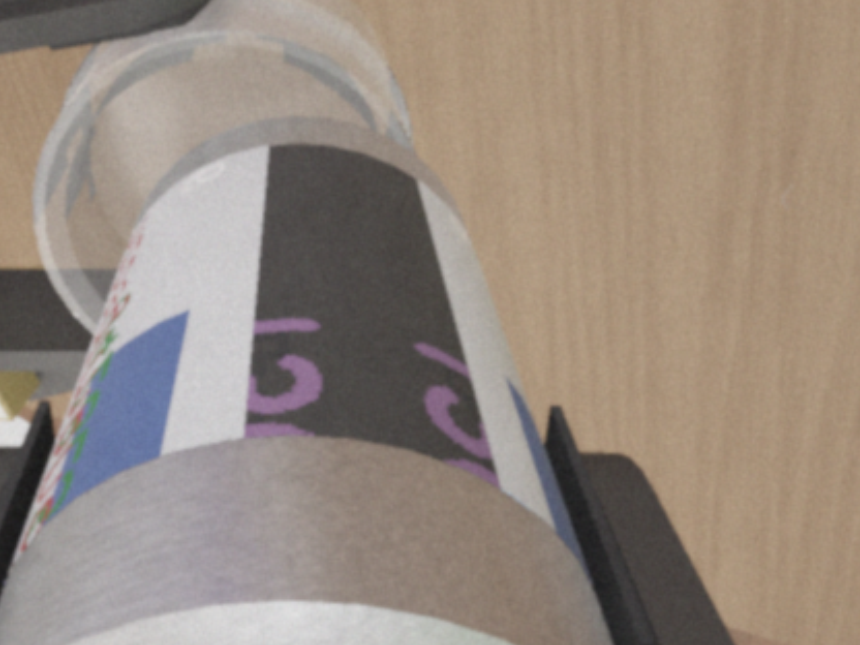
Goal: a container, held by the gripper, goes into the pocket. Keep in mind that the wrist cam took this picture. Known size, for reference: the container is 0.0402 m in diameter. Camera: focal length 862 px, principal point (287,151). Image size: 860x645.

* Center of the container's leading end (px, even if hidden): (299,264)
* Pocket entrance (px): (230,224)
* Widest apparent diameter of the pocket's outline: 337 px
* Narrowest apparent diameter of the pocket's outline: 300 px
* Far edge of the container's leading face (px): (297,384)
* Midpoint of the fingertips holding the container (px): (298,489)
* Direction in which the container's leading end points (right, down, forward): [0.02, -0.41, 0.91]
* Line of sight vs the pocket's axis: 27 degrees
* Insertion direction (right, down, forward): [-0.02, -0.38, 0.93]
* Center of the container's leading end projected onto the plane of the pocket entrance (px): (298,248)
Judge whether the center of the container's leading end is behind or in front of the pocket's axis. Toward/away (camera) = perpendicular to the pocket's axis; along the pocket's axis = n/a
Behind
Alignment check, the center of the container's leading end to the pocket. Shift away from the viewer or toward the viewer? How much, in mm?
Toward, 3.4 mm
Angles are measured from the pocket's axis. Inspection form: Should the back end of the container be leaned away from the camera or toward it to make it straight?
The back end should be leaned 2° toward the camera.
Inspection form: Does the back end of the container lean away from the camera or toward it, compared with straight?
The back end leans 2° away from the camera.
